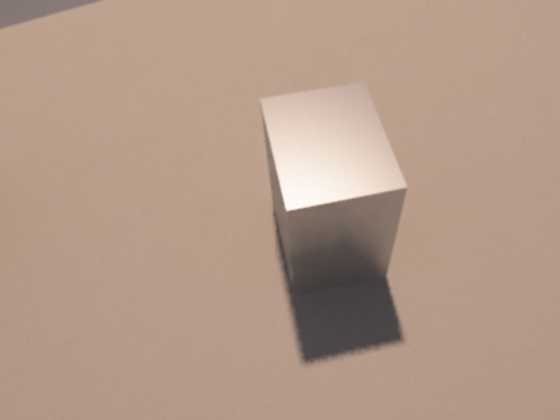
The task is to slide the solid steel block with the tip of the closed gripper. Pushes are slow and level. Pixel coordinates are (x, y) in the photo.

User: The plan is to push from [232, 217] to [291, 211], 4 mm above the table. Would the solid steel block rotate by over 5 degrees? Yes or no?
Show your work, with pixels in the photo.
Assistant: In the photo, it goes mostly right.
The center of mass is at [327, 193]. Projected to the push's height, it's at [326, 228].
The push's line passes above the center of mass.
Pushing right, above the center of mass, turns it clockwise.
Answer: Yes
